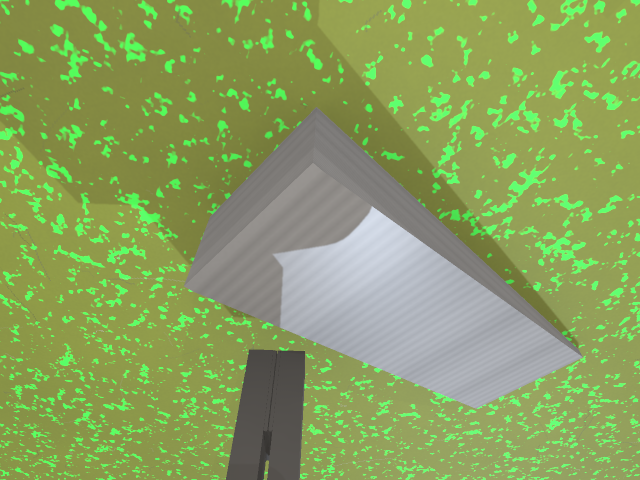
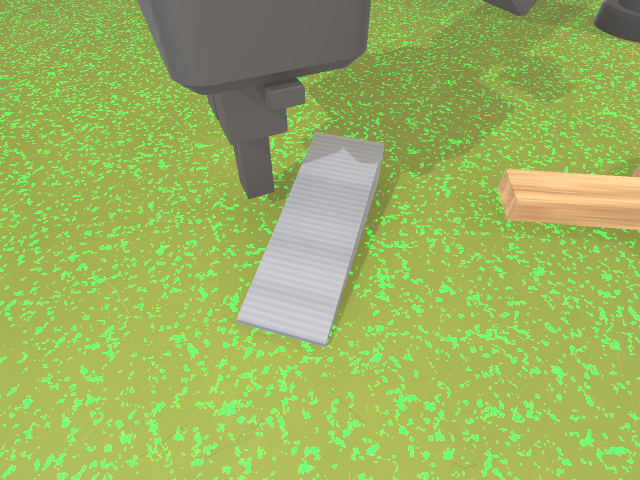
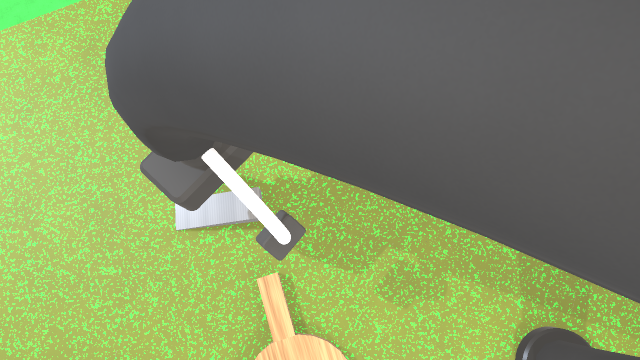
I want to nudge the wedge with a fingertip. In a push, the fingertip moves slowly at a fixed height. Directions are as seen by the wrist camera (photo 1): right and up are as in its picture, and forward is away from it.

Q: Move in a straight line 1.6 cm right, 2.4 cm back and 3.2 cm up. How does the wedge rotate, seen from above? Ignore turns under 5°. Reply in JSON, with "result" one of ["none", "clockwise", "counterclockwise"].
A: {"result": "clockwise"}

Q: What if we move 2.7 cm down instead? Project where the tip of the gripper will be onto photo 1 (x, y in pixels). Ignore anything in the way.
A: [277, 464]

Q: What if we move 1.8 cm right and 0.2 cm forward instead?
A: [340, 364]
